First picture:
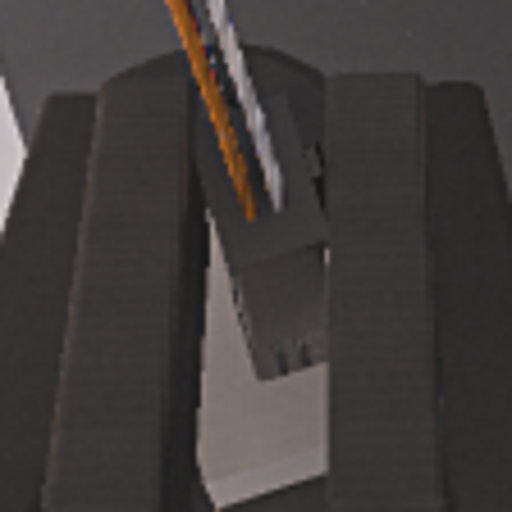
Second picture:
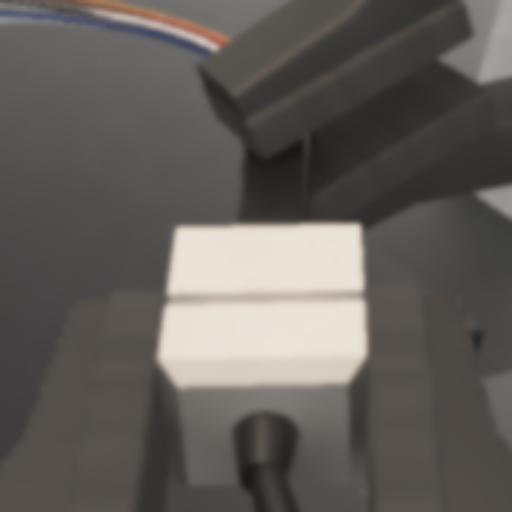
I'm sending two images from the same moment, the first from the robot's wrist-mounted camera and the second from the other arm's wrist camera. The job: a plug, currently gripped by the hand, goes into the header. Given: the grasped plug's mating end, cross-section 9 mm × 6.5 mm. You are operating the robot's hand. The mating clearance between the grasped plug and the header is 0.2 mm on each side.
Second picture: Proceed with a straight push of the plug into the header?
Yes. It's lined up and straight, so push it straight in.
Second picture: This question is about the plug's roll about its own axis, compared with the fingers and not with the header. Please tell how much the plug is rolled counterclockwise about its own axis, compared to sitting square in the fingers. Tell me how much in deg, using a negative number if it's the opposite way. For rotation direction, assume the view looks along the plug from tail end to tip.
16.3
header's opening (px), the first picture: [282, 316]
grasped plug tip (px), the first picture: [277, 283]
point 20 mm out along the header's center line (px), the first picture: [269, 249]
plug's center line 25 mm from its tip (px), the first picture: [257, 187]
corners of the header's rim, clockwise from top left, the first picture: [226, 275], [305, 250], [339, 358], [258, 384]
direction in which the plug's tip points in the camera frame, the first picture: [0.02, 0.47, 0.88]
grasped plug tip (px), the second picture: [273, 237]
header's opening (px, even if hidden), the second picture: [271, 287]
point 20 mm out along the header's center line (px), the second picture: [275, 190]
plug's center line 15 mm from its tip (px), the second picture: [276, 169]
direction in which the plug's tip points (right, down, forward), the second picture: [0.01, 0.55, -0.83]
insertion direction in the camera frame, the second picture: [0.01, 0.55, -0.83]
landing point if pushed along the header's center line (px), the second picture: [271, 288]
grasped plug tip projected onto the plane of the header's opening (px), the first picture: [283, 315]
